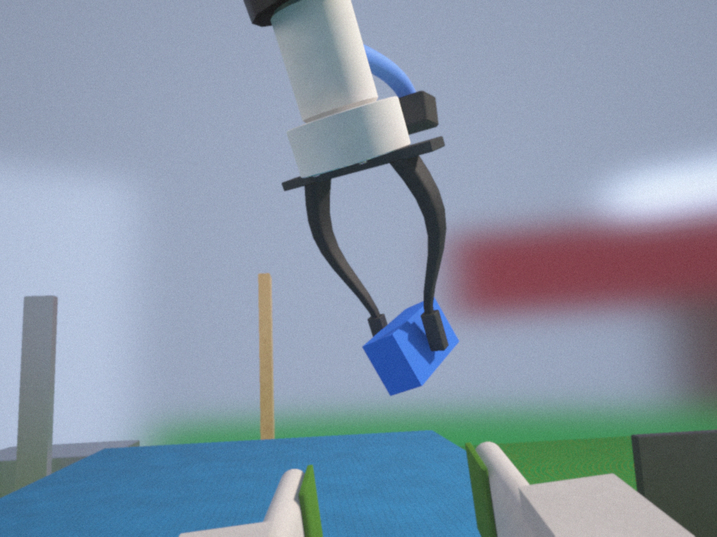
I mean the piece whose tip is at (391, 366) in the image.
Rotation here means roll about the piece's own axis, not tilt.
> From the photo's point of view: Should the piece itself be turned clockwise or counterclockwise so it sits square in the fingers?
Clockwise
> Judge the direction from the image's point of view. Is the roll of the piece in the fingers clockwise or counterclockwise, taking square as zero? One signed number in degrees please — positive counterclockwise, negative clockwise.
16
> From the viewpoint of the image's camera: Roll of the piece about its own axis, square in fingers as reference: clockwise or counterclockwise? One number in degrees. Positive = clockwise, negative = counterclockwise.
-16
